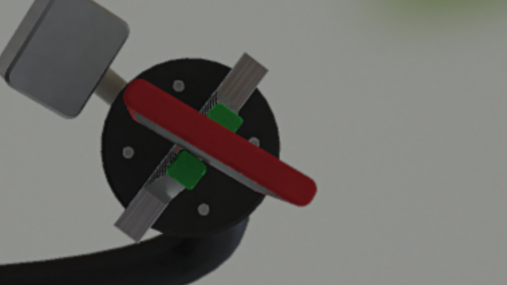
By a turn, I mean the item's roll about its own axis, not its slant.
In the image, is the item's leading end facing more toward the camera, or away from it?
toward

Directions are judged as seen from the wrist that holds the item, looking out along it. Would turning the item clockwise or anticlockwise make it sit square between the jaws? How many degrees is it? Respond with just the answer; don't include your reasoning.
anticlockwise, 7°
